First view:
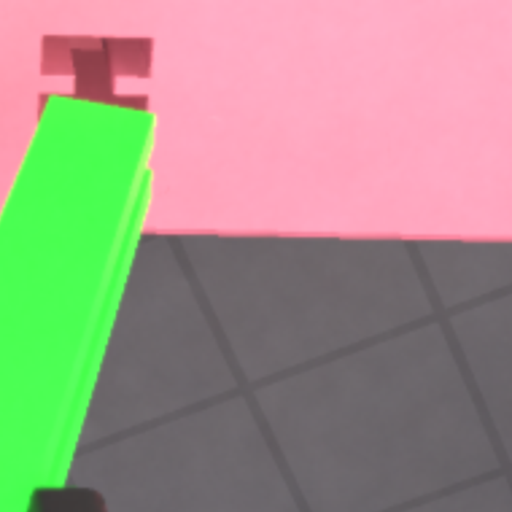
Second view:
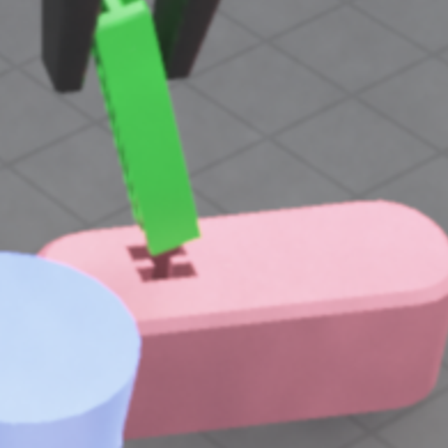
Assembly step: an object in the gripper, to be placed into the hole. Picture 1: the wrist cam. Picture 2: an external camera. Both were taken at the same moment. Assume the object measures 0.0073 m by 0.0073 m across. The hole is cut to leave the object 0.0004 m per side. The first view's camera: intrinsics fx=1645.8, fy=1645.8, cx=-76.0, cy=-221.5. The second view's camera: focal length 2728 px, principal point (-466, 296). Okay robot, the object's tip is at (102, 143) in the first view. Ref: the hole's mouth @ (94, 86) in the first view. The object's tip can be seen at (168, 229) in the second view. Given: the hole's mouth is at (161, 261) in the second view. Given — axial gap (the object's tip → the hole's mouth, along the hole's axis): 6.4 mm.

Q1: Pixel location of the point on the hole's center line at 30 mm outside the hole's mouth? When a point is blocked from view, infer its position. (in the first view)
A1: (148, 351)
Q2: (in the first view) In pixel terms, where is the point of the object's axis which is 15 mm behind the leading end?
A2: (49, 289)
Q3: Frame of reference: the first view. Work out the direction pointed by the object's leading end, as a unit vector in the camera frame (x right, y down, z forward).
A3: [0.31, -0.42, 0.85]
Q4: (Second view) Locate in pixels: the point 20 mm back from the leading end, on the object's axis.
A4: (146, 139)
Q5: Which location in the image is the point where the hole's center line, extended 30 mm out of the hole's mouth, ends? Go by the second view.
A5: (187, 91)
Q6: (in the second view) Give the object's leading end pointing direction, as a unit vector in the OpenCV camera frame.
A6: [0.32, 0.60, 0.73]
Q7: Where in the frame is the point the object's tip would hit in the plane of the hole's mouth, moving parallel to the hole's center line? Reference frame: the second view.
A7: (163, 264)
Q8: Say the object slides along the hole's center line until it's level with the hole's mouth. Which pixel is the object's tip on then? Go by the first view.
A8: (93, 96)
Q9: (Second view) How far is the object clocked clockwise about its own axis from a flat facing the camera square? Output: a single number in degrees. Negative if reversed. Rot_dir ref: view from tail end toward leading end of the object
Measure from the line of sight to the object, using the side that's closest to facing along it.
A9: -9
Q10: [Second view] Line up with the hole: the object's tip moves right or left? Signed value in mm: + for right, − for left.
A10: -0.3
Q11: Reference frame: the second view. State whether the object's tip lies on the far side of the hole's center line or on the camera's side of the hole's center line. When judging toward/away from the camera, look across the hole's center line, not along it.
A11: camera's side
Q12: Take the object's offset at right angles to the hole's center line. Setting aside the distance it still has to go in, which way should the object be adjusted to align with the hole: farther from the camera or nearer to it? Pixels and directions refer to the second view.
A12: Farther
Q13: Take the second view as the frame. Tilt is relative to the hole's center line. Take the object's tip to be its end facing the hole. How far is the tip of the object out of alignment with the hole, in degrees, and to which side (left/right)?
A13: 14 degrees, right
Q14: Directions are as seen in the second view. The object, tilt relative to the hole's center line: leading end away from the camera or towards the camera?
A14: away
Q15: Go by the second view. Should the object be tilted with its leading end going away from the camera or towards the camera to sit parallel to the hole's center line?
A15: towards
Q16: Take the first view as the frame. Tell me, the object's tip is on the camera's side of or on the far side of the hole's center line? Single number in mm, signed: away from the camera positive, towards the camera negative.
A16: +0.8
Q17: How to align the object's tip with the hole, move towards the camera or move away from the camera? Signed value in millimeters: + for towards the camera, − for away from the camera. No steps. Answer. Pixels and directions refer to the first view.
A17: +0.8
